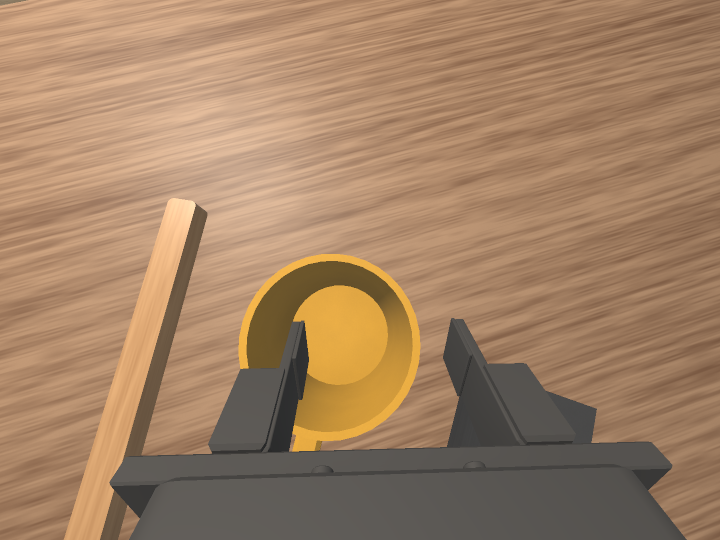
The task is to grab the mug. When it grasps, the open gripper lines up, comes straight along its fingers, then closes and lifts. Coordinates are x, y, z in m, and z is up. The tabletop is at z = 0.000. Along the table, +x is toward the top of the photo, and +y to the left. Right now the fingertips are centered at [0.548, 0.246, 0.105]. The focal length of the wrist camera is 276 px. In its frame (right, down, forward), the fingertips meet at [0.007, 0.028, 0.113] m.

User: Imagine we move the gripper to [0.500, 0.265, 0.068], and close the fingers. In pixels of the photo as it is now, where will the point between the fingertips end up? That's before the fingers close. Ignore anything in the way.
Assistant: [333, 434]

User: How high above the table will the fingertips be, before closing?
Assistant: 0.068 m

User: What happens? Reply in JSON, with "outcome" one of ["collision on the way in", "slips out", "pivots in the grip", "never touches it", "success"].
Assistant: {"outcome": "success"}
